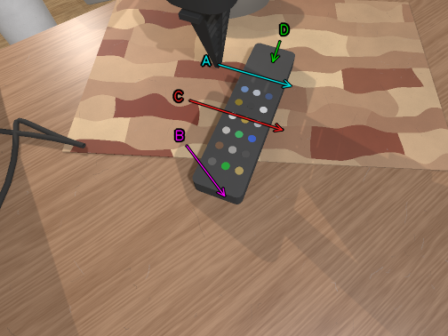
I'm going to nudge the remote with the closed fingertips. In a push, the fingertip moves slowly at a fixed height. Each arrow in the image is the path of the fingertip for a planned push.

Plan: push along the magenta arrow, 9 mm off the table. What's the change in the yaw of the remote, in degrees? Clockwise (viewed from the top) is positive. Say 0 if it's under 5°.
-16

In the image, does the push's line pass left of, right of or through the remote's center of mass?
Left of it

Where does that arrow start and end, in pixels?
From (186, 145) to (224, 195)
